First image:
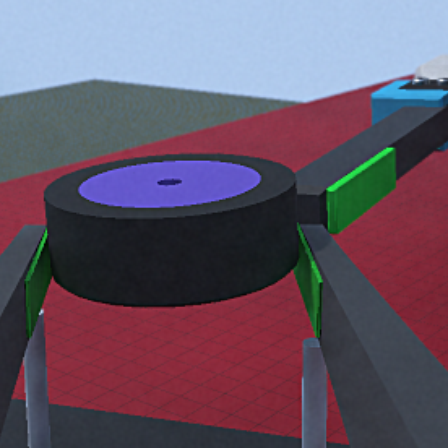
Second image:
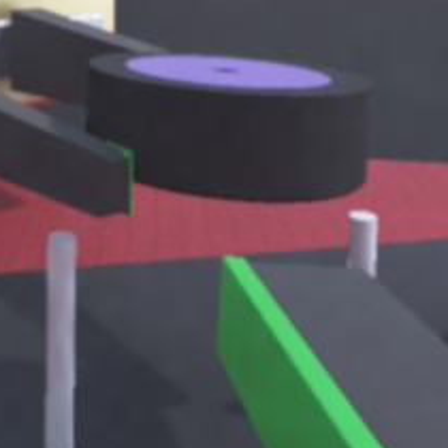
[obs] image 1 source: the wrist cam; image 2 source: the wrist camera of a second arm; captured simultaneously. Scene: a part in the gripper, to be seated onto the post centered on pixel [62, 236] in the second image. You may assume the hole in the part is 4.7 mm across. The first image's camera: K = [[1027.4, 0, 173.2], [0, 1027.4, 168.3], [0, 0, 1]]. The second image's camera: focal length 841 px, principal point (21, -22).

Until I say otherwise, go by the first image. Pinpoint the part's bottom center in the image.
(175, 263)
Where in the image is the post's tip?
(315, 342)
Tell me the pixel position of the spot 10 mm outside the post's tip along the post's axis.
(315, 290)
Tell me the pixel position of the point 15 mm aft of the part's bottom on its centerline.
(170, 187)
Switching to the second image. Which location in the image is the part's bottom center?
(220, 162)
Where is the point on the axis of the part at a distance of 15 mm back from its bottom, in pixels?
(225, 76)
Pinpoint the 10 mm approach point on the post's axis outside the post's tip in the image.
(62, 178)
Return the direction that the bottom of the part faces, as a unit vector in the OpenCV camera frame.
[-0.05, 1.00, 0.04]
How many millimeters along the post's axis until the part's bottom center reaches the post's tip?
12.0 mm
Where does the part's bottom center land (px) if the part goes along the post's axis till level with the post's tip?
(218, 230)
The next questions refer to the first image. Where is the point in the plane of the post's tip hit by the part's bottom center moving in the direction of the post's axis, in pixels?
(176, 322)
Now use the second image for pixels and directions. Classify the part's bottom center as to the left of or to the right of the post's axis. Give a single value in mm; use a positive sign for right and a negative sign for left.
26.4
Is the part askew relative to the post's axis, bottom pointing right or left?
Left
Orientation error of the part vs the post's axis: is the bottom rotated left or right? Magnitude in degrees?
Left, 1.8°
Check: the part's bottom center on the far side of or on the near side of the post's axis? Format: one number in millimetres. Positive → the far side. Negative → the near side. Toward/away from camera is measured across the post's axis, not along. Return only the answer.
7.5
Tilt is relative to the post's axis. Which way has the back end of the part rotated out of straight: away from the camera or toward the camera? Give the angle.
Away from the camera, 1.7°
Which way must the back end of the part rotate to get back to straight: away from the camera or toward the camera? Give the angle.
Toward the camera, 1.7°
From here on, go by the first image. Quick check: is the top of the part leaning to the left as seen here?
Yes.
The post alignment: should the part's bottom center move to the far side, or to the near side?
Near side
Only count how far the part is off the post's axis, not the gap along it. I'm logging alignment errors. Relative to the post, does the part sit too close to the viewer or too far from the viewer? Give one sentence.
It sits too far from the viewer.
